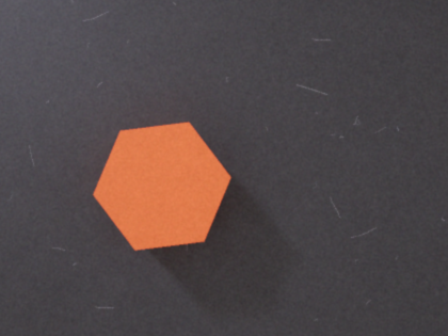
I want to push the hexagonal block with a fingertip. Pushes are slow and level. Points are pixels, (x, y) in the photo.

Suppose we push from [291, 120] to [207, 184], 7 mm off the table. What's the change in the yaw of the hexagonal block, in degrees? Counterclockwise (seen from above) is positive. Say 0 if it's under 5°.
-9
